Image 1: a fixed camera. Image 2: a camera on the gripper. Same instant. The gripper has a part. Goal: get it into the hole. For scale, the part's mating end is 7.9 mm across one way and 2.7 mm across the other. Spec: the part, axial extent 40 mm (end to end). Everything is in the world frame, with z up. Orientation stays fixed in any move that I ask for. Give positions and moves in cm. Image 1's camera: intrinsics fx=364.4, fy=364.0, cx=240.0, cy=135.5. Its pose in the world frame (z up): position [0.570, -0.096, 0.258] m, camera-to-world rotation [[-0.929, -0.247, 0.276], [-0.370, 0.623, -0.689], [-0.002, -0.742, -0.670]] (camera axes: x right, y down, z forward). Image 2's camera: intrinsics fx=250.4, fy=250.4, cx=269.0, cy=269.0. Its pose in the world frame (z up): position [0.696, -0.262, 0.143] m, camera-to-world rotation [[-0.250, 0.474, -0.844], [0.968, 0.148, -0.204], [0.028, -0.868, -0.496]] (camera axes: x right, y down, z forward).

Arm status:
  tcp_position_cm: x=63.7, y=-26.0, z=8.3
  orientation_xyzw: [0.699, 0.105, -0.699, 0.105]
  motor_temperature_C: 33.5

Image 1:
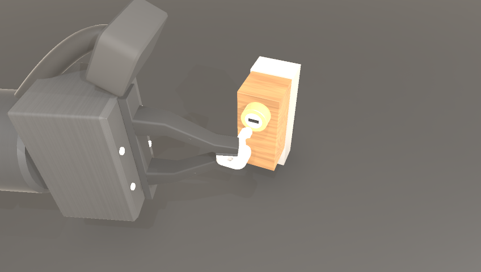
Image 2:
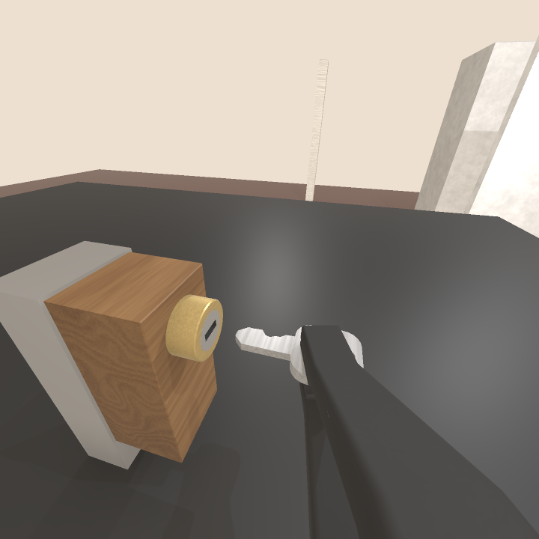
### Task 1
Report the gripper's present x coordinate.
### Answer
63.7
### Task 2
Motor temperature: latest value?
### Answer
33.5 C
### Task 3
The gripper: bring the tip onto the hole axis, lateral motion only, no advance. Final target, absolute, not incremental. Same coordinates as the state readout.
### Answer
x=63.7, y=-26.0, z=8.3
